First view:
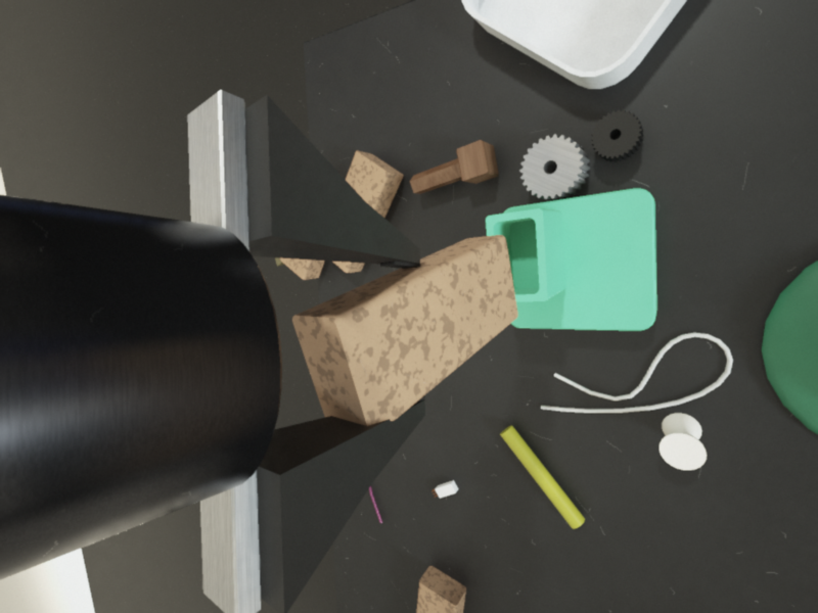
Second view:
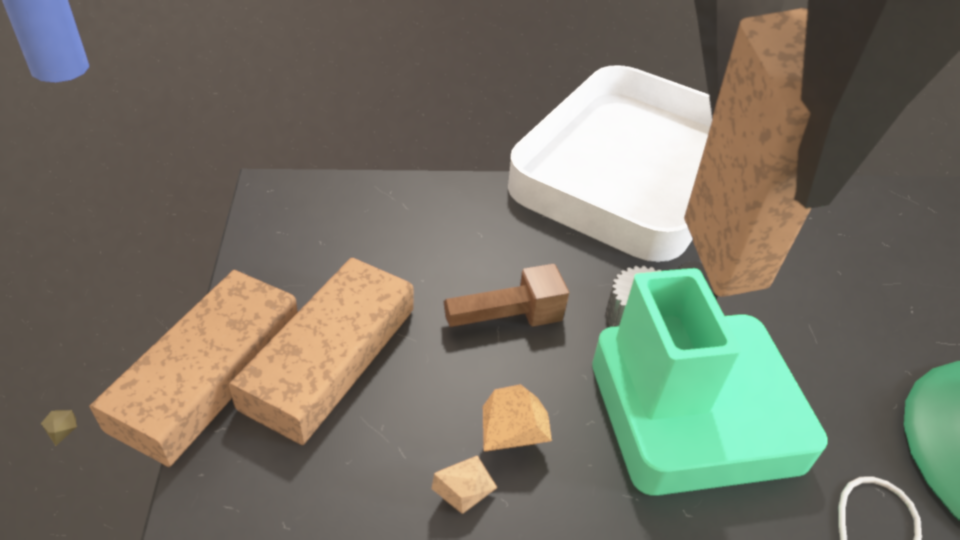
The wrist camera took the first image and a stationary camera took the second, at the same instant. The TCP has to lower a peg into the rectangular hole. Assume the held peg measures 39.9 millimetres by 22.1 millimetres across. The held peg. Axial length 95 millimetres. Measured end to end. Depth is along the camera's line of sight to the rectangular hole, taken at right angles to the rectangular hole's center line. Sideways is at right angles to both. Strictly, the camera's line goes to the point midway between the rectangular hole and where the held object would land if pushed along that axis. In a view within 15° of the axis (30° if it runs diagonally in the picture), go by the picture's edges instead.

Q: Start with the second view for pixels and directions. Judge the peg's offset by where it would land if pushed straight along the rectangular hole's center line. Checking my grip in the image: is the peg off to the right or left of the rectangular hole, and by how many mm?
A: Right, 5.8 mm
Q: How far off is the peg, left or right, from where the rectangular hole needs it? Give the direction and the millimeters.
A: 5.8 mm right
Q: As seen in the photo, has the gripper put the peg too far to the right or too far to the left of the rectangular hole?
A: It has put it too far to the right.
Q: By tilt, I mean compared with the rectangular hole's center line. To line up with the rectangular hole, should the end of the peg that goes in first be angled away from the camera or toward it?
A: toward
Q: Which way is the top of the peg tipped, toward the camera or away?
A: toward
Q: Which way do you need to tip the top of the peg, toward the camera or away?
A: away
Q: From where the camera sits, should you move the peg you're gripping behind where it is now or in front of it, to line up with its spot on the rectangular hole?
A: Behind
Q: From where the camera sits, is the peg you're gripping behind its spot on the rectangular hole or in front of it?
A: In front
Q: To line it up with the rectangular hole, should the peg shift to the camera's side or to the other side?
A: the other side
